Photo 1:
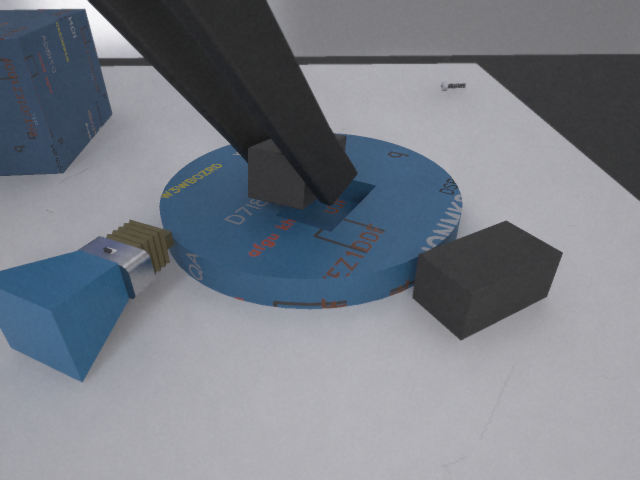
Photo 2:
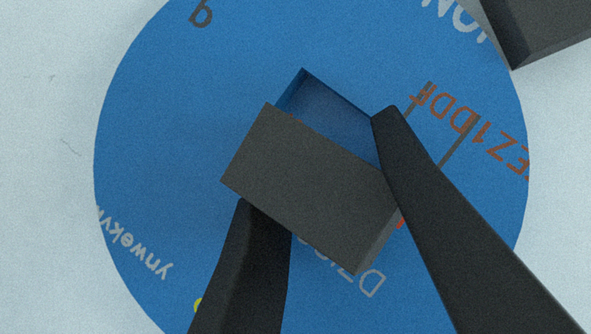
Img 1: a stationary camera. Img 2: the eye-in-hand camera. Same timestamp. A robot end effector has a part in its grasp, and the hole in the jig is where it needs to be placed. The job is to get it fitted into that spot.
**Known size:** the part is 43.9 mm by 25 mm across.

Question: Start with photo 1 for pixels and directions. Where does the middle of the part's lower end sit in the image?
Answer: (298, 188)
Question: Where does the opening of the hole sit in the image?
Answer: (328, 199)
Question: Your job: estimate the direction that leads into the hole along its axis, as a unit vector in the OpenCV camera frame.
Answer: [0.01, 0.83, 0.56]
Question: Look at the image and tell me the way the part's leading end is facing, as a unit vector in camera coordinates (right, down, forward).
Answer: [-0.06, 0.90, 0.43]
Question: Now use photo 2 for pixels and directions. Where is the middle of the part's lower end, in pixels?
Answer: (329, 189)
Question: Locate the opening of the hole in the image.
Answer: (334, 145)
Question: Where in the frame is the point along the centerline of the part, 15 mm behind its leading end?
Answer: (314, 185)
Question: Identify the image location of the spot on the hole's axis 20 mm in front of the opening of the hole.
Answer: (324, 140)
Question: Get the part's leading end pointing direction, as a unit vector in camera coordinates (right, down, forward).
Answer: [0.33, 0.10, 0.94]
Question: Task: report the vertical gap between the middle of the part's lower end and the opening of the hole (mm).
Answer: 6
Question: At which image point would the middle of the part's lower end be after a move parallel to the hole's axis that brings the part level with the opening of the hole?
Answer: (332, 188)
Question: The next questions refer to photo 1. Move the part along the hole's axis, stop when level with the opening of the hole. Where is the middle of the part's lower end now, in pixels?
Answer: (298, 201)
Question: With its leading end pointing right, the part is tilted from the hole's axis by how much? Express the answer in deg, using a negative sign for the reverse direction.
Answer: -4
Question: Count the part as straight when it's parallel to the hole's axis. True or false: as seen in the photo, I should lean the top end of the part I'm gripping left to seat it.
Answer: True
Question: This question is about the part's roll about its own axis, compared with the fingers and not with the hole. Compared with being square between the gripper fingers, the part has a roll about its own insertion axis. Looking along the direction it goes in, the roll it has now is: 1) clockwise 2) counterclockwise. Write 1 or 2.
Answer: 2
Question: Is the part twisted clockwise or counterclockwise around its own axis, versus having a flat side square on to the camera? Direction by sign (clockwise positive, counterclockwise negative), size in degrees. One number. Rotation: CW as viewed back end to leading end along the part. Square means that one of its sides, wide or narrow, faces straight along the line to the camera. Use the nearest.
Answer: 25
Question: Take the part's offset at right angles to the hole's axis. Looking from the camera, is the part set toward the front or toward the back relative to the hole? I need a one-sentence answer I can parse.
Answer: It is set toward the front.
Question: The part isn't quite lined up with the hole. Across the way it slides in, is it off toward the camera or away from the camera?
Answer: toward
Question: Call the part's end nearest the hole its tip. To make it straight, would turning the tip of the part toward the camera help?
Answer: No
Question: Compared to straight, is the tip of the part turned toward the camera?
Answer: Yes
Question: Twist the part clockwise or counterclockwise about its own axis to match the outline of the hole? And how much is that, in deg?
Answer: 6 degrees clockwise
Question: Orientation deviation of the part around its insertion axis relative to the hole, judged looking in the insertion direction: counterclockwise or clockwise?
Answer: counterclockwise
